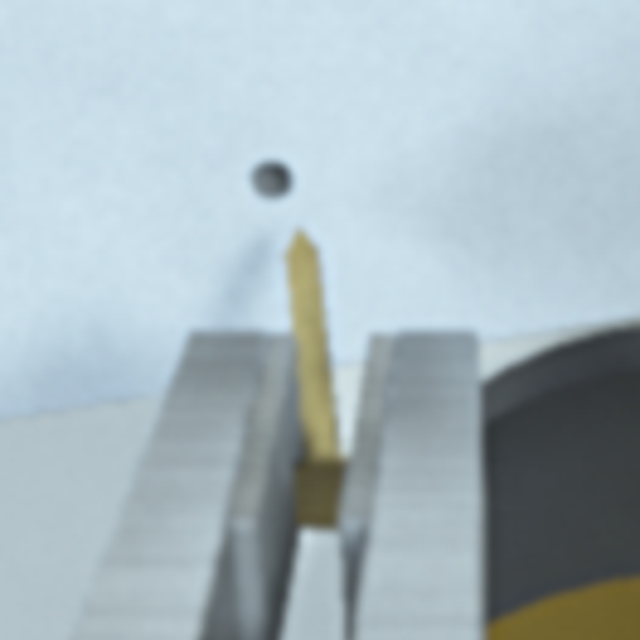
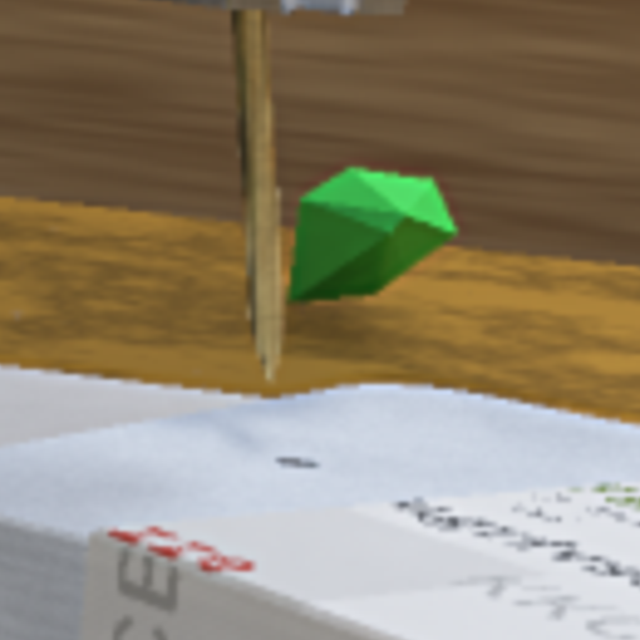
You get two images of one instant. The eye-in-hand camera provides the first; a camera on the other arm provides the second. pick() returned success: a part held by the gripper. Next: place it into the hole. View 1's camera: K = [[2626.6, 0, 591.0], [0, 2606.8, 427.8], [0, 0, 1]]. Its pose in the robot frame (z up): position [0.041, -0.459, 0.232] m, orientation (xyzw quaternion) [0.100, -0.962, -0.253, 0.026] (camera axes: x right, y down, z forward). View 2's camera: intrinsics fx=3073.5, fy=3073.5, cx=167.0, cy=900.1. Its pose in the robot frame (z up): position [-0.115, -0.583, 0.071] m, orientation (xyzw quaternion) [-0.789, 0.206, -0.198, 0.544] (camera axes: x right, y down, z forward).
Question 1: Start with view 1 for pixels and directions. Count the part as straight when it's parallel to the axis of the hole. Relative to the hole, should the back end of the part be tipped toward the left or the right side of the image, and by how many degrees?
Toward the left side, 9 degrees

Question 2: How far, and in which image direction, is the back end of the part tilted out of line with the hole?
9° to the right

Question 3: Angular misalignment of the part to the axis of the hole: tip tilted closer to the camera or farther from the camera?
closer

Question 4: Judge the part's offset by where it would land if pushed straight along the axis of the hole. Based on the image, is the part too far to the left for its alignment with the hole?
No

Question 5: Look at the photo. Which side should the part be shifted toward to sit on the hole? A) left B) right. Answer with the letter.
A

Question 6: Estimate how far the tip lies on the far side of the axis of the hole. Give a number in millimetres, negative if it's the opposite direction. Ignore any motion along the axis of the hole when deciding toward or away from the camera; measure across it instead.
+0.6

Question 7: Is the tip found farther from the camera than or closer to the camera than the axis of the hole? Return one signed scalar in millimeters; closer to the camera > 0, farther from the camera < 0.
-0.6
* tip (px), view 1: (299, 229)
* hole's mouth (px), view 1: (272, 180)
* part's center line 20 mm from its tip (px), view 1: (311, 350)
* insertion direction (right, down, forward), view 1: [0.00, -0.49, 0.87]
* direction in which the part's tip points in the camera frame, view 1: [-0.14, -0.56, 0.82]
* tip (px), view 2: (270, 382)
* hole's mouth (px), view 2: (297, 462)
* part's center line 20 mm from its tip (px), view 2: (257, 155)
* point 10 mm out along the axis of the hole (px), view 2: (308, 352)
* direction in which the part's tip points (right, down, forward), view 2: [0.07, 0.93, 0.37]
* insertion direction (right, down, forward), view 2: [-0.09, 0.94, 0.33]
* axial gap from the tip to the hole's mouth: 7.3 mm
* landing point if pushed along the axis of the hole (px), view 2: (262, 462)
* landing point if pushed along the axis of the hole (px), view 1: (307, 194)

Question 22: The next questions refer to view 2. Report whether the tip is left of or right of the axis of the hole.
left

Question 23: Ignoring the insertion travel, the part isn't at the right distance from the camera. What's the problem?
It's too close to the camera.

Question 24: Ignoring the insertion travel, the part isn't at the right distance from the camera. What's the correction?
Move it farther from the camera.
